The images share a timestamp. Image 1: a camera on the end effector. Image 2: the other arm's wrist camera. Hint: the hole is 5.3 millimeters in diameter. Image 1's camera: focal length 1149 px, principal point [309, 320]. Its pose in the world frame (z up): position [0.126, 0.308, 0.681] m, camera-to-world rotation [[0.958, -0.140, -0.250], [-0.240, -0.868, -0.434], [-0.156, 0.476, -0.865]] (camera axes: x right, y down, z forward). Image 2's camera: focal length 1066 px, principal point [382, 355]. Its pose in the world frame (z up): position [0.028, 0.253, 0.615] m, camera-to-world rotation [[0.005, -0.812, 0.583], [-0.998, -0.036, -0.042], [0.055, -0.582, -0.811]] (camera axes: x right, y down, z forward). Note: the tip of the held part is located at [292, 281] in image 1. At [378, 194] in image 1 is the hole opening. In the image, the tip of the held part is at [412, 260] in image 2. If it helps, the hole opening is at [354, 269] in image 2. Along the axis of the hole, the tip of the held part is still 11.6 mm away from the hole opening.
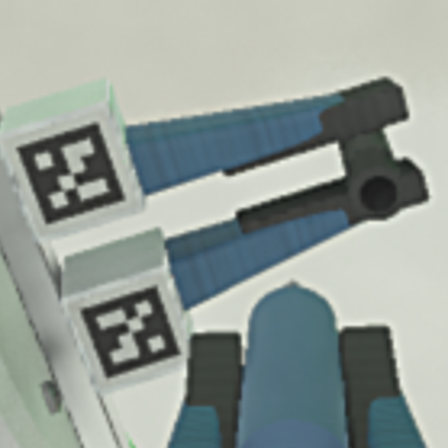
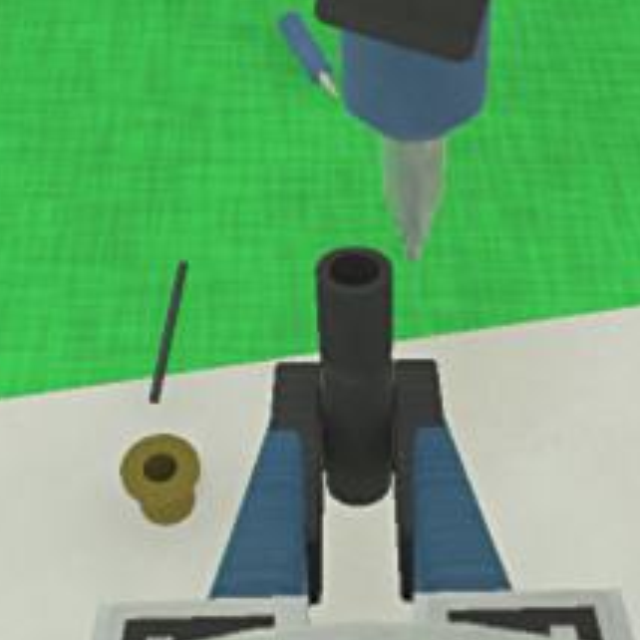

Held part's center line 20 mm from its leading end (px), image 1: [292, 341]
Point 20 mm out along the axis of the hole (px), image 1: [392, 241]
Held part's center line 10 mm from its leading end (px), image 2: [413, 158]
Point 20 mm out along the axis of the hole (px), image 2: [350, 89]
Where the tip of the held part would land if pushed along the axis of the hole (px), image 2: [410, 363]
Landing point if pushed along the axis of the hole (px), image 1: [291, 252]
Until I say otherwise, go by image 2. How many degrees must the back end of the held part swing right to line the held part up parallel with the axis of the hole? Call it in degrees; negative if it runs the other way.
1
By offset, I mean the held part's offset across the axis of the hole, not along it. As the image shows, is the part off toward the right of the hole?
Yes
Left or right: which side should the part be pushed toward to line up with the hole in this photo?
left
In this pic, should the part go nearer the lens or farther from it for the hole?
Farther
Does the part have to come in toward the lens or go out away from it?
out
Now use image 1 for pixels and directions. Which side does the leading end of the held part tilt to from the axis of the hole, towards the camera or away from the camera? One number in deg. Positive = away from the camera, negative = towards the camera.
1
